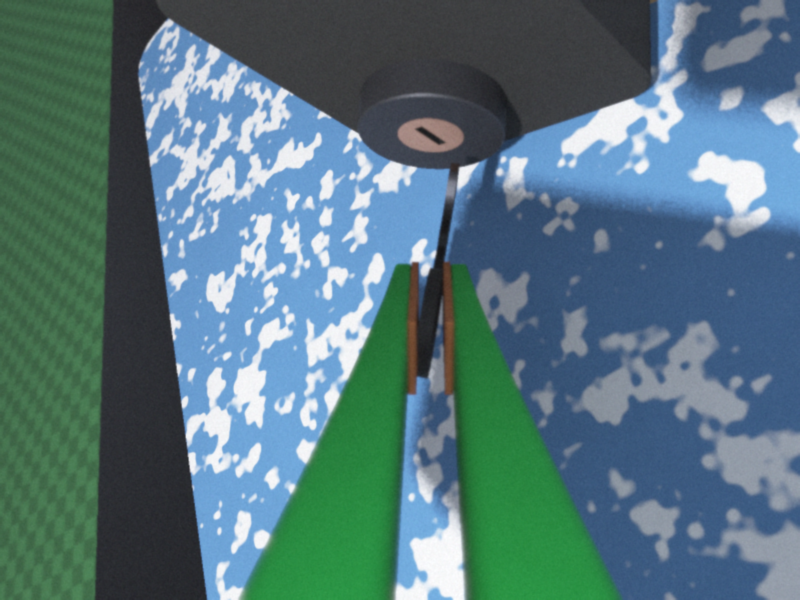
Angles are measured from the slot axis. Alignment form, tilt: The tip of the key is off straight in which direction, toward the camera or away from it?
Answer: The tip is off straight by 4° toward the camera.
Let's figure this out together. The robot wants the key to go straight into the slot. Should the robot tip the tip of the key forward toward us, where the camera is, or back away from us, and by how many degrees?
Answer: Back away from us, 4 degrees.
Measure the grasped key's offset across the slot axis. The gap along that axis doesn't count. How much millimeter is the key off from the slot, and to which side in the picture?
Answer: 5.7 mm to the right
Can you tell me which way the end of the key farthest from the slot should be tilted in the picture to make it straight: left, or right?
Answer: Right
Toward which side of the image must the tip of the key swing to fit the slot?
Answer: Left
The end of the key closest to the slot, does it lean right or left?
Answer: It leans right.
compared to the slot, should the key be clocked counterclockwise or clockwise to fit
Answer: counterclockwise
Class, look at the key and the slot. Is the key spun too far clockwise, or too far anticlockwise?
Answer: clockwise
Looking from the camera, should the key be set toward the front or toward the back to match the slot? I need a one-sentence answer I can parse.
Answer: It should be set toward the front.
